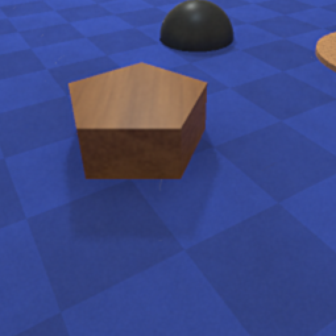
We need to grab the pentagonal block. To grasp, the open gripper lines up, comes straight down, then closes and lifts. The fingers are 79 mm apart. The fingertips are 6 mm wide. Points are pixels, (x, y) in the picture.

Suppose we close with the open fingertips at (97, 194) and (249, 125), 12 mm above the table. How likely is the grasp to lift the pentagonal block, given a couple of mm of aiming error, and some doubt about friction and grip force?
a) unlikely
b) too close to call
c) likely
a
